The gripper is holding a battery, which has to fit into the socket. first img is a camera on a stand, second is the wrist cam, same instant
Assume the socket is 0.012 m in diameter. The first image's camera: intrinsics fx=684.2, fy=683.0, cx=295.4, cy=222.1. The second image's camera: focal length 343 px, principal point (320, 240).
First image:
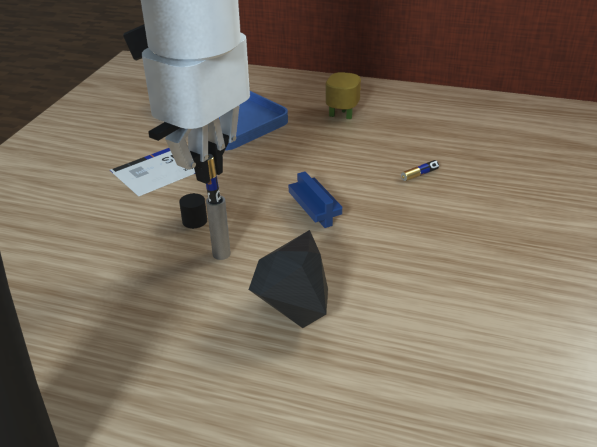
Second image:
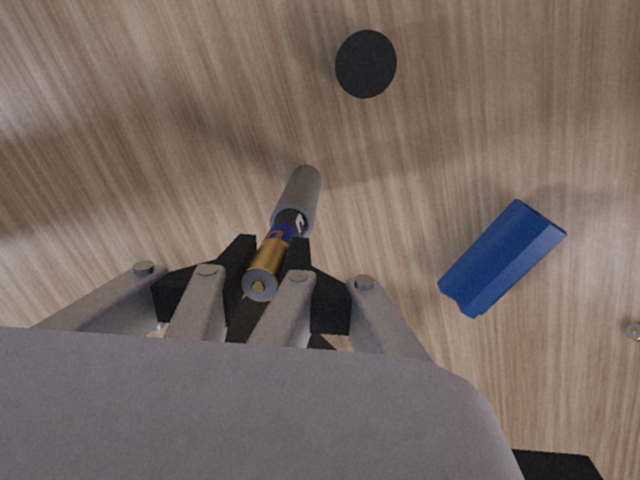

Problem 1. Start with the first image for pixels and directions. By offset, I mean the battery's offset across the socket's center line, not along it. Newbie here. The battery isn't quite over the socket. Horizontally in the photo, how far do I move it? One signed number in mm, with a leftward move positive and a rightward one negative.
-0.9 mm
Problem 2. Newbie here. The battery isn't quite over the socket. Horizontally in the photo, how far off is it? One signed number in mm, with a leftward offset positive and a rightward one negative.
+0.9 mm
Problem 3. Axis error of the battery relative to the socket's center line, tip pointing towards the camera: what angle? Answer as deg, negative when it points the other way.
-1
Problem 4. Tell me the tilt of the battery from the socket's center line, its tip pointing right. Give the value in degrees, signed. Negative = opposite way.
3
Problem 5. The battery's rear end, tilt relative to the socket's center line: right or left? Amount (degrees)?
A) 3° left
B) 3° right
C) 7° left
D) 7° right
A
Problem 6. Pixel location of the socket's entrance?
(215, 200)
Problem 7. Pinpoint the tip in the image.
(214, 199)
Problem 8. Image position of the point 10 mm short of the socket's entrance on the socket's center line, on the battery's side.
(214, 190)
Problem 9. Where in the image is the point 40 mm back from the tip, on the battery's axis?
(207, 160)
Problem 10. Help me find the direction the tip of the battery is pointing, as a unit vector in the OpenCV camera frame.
[0.06, 0.78, 0.62]
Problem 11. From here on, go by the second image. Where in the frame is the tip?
(290, 222)
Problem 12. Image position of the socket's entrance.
(291, 224)
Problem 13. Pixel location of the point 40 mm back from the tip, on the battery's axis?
(263, 277)
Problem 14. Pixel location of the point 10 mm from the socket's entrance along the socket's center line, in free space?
(287, 236)
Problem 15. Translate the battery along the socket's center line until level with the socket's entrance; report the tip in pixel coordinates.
(290, 222)
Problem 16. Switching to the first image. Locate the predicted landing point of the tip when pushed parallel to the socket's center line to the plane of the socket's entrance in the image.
(214, 200)
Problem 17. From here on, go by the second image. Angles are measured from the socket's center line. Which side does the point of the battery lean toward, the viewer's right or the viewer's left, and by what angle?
The viewer's right, 3°
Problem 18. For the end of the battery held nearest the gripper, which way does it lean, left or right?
left
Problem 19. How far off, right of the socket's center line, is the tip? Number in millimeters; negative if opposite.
-0.5
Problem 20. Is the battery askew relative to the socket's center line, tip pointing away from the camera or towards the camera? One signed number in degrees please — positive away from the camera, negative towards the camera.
0
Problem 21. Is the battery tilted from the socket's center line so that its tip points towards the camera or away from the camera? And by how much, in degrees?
0°
